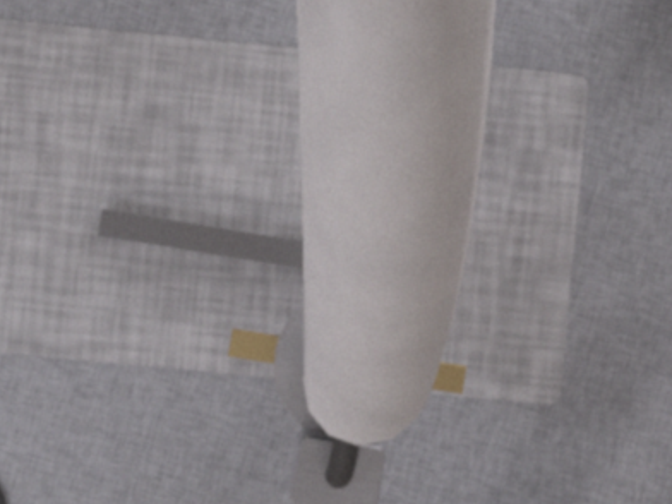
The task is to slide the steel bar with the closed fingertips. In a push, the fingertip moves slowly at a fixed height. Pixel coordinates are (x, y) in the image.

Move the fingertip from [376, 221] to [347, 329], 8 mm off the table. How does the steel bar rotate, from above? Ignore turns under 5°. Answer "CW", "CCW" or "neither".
CW
